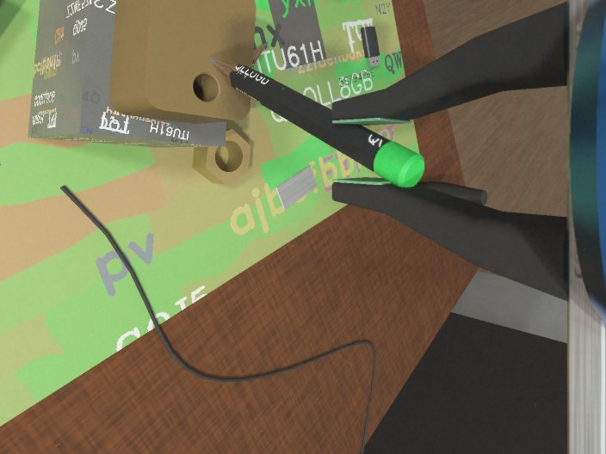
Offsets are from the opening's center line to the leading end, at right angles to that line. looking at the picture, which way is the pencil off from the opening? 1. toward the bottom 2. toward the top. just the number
2
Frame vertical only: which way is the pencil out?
Toward the top
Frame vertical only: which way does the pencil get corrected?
Toward the bottom
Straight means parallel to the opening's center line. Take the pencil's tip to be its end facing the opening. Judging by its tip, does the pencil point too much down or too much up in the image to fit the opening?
up
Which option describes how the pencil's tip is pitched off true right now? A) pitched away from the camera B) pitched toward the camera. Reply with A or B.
A
